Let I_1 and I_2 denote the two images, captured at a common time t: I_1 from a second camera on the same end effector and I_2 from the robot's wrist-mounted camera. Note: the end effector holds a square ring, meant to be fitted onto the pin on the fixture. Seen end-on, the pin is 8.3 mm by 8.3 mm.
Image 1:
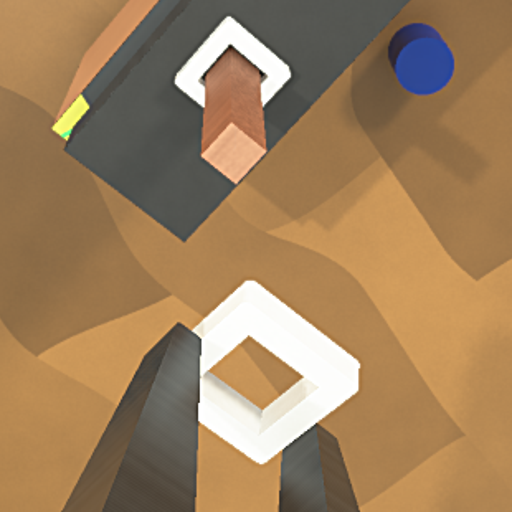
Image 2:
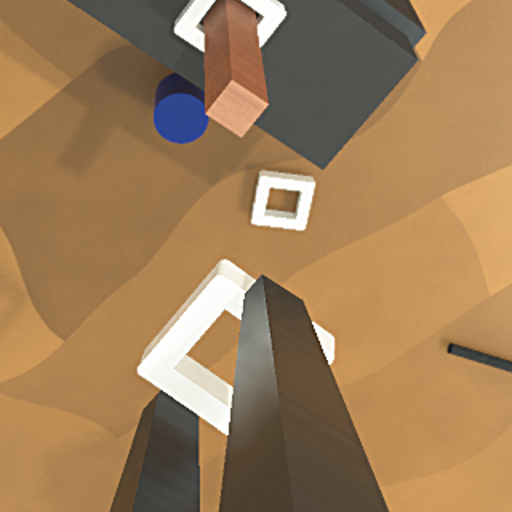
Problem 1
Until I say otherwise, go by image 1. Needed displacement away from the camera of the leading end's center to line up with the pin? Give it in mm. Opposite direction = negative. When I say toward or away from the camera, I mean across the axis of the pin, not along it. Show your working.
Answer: Image 1: leading end at (258, 362), pin at (233, 153)
Image 2: leading end at (238, 345), pin at (236, 109)
Let g be the gap along the axis, d the offset away from image 1's camera, and s the offset to the right in image 1
s ≈ 2.6 mm
In image 1 it looks 25.7 mm out along the axis: 0.35 g + 0.94 d - 0.02 s = 25.7
In image 2 it looks 30.3 mm out along the axis: 0.41 g + 0.03 d + 0.91 s = 30.3
Solving: g = 68.0 mm, d = 2.1 mm
Answer: -2.1
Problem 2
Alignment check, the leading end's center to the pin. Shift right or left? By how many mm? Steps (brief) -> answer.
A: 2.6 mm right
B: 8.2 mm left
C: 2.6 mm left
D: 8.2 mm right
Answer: Leading end at (258, 362), pin at (233, 153)
Gap along the axis ≈ 67.5 mm
Pushed straight on, it lands at (248, 165)
Its miss has a component of 14.8 px right
Scale that way ≈ 5.6 px/mm
Offset = 14.8 / 5.6 = 2.6 mm
Answer: C
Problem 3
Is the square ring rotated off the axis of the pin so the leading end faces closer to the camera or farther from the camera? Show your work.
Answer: If it were straight, the square ring would be seen about 31° from end-on
It's seen about 39° from end-on
Its rear end leans 39 - 31 = 8° farther from the camera, so its leading end points closer to the camera
Answer: closer
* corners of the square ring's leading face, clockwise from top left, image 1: (156, 361), (250, 276), (362, 363), (265, 439)
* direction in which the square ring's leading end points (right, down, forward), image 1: [0.09, -0.54, 0.84]
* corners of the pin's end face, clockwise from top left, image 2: (232, 79), (268, 104), (241, 137), (205, 113)
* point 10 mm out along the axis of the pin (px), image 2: (238, 132)
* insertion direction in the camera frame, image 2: [-0.04, -0.49, 0.87]
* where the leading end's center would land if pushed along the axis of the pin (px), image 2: (225, 123)
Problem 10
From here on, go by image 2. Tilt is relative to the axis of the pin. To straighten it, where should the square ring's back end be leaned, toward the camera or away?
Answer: It should be leaned away from the camera.
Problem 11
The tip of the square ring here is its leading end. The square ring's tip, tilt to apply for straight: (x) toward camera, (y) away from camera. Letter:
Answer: x
